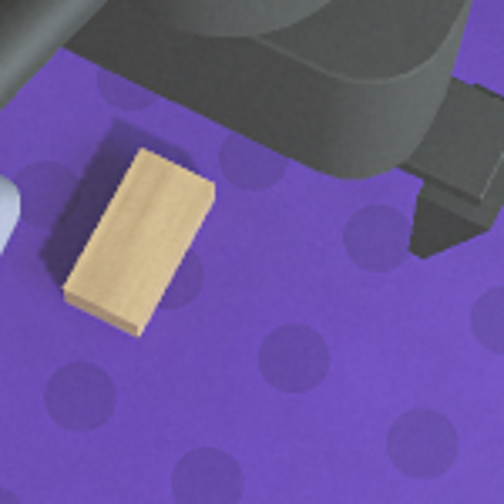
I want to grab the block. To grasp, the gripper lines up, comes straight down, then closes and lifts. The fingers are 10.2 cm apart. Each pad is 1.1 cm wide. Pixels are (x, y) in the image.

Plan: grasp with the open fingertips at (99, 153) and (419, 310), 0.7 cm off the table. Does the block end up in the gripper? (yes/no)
no
